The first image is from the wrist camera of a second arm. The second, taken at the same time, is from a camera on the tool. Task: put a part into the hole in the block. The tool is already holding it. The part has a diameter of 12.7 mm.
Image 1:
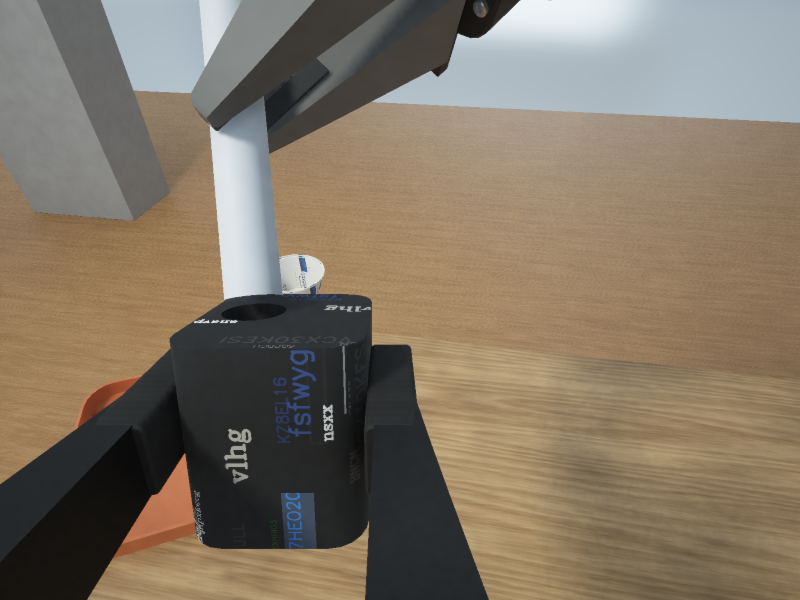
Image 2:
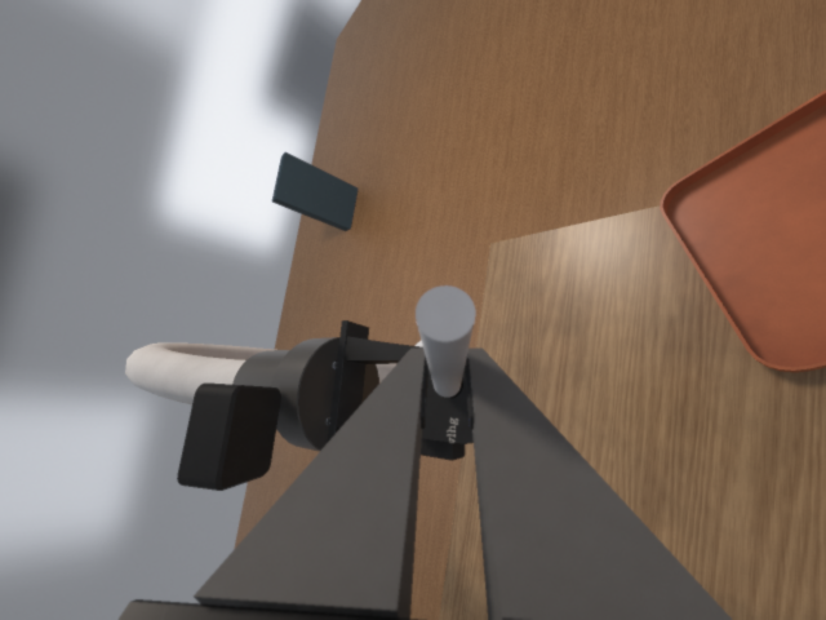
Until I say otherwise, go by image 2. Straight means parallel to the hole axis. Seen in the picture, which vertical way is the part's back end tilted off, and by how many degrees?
Up, 9°
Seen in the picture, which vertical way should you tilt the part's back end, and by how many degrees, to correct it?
Down, 9°
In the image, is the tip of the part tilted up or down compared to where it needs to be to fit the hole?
down
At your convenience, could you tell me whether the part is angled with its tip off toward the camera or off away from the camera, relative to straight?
Away
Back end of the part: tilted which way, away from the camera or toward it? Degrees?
Toward the camera, 18°
